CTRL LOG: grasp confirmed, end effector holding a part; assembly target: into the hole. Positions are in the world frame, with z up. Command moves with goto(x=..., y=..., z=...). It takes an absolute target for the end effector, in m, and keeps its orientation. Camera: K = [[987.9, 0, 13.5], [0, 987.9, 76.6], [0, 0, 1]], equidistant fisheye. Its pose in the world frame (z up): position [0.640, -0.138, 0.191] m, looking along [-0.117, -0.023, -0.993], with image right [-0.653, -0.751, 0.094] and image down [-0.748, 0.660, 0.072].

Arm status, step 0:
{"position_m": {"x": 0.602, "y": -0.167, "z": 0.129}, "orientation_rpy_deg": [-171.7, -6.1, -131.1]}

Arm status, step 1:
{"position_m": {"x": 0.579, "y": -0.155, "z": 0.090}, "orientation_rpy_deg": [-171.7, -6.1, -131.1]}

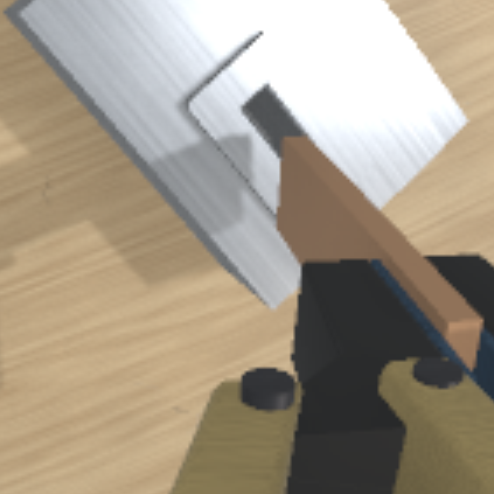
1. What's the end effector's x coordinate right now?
0.579

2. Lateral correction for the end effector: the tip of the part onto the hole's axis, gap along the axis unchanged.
goto(x=0.582, y=-0.161, z=0.090)
